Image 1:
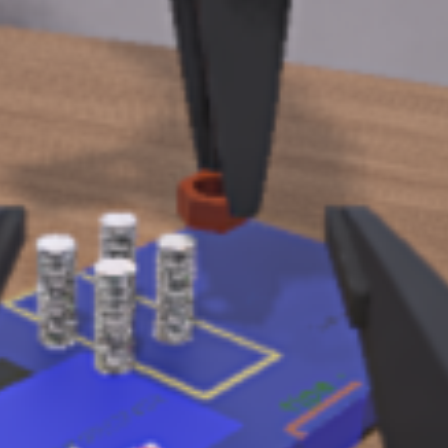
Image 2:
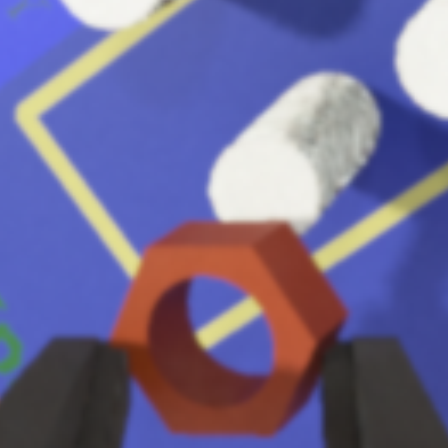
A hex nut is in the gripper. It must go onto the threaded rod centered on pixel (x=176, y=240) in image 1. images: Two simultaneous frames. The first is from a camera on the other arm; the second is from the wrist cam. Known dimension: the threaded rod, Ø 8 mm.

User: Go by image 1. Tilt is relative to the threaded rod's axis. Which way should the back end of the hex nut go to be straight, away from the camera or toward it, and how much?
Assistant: Away from the camera, 7.6 degrees.
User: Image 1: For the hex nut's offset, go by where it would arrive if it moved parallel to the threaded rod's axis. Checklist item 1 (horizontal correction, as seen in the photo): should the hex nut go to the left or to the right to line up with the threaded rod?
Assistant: Left
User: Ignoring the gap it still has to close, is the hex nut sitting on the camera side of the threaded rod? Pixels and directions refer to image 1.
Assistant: No
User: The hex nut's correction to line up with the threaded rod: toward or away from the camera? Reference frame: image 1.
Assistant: Toward
